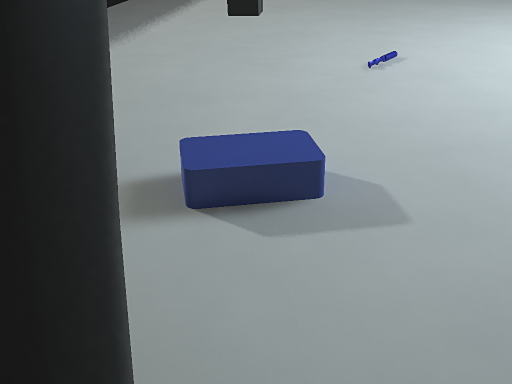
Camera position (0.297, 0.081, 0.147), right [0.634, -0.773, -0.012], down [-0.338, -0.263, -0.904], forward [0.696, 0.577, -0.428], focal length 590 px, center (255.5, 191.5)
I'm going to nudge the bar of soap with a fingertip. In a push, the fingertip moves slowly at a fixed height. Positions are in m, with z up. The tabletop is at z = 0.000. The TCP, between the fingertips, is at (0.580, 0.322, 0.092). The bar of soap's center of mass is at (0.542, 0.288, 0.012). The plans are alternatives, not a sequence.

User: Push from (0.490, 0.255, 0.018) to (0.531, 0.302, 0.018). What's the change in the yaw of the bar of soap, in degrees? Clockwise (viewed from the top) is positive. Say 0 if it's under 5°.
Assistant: 40

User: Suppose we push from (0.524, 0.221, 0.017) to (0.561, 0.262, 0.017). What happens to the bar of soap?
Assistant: It slides, and turns counterclockwise by about 30° (seen from above).

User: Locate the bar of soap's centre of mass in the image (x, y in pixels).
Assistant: (250, 166)

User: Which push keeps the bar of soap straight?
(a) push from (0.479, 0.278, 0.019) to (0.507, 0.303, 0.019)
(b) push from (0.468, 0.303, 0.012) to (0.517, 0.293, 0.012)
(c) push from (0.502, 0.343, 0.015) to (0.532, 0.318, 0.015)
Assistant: (b)

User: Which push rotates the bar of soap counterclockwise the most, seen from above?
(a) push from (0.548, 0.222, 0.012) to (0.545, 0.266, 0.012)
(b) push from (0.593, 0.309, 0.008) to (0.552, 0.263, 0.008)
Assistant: (a)
